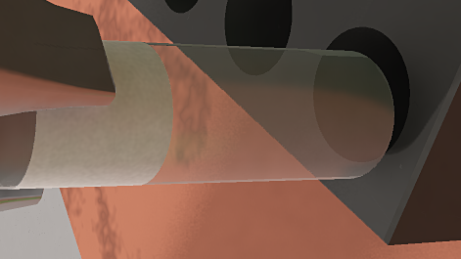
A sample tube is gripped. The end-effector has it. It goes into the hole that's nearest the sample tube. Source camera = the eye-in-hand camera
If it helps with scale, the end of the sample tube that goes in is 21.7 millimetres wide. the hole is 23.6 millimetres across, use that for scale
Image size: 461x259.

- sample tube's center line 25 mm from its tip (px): (225, 114)
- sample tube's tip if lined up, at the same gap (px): (339, 94)
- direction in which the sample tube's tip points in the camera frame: [0.93, 0.01, 0.37]
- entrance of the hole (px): (357, 94)
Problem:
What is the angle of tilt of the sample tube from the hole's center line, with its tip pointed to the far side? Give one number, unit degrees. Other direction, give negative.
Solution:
+2
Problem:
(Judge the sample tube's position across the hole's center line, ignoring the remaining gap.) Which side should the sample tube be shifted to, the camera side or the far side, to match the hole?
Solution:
The far side, 2 mm.
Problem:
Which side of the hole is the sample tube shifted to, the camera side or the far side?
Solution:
The camera side, 2 mm.
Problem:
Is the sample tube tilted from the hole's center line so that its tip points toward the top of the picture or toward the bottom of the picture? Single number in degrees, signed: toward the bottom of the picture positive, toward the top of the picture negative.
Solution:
+1
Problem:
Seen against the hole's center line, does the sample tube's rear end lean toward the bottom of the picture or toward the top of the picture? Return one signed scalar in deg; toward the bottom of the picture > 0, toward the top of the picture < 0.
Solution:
-1
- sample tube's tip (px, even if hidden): (348, 114)
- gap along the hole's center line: 4 mm
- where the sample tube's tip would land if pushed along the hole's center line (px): (367, 114)
